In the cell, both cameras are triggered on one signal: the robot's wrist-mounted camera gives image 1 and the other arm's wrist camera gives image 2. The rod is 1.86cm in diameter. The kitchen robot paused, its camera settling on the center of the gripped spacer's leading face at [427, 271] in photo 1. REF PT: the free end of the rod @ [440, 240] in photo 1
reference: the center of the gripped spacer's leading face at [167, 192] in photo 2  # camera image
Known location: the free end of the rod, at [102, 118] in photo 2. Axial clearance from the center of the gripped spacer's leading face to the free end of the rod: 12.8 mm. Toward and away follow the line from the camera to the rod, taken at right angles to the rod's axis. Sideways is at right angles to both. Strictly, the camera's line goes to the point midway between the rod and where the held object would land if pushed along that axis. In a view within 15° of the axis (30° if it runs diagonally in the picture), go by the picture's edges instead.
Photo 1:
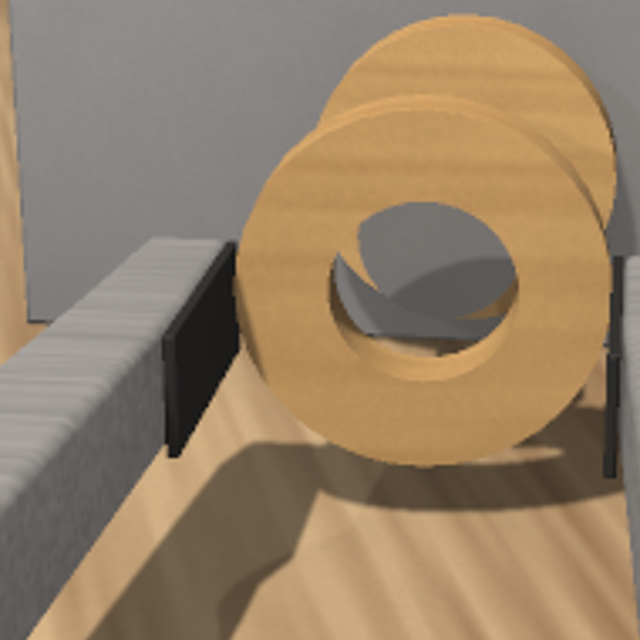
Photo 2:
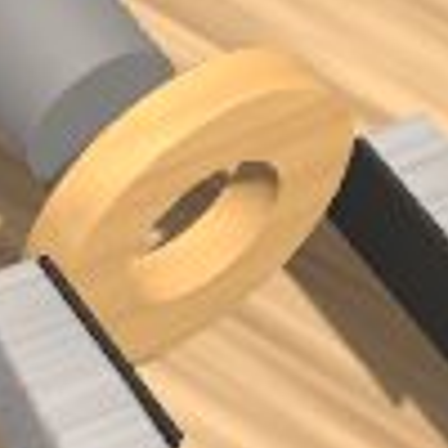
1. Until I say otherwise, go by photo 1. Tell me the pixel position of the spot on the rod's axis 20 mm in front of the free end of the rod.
[419, 304]

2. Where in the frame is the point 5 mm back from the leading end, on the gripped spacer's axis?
[424, 287]

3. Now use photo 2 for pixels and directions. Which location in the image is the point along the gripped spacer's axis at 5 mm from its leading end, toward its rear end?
[195, 223]

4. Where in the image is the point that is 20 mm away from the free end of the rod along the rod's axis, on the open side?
[202, 244]

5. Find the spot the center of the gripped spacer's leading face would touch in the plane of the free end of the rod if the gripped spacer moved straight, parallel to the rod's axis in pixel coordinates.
[103, 112]

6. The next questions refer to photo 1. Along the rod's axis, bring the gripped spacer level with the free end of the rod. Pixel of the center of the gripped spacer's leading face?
[440, 232]

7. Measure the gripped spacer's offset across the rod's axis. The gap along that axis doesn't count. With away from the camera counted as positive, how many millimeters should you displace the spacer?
0.9 mm

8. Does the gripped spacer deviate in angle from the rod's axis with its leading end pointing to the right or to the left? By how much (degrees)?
Left, 3°

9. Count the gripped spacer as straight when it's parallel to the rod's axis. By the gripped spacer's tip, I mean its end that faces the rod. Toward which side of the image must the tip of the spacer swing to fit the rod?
Right

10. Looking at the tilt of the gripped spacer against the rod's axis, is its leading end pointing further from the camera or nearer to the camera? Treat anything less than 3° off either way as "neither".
neither

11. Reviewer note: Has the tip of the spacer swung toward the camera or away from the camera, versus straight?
The tip has swung 2° away from the camera.

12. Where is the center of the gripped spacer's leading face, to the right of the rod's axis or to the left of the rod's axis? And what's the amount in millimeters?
Left, 0.3 mm
